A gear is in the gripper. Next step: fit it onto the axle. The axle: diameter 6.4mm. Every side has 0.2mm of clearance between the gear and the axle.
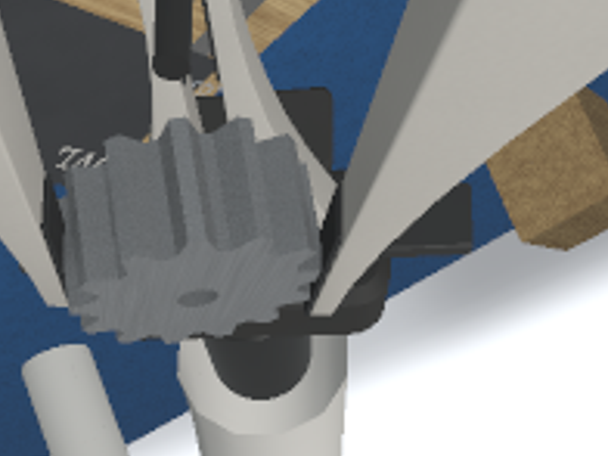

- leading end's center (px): (181, 193)
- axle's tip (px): (171, 68)
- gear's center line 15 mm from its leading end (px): (194, 277)
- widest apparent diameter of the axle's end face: 39 px
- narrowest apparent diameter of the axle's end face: 26 px
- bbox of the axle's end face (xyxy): [152, 54, 190, 80]
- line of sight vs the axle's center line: 53°
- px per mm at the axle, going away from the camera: 4.1
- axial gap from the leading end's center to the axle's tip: 20.4 mm
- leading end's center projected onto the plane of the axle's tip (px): (185, 83)
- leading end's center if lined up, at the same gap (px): (167, 180)
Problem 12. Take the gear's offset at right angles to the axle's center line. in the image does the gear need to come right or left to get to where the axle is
left
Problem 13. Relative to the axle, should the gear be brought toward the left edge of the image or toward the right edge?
It should be brought toward the left edge.
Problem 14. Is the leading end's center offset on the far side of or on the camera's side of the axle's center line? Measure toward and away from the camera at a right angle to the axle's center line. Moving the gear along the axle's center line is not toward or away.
far side
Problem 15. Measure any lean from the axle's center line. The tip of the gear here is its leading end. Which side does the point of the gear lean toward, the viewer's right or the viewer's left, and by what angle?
The viewer's left, 10°
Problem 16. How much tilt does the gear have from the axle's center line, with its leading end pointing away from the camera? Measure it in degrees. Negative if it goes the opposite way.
-1
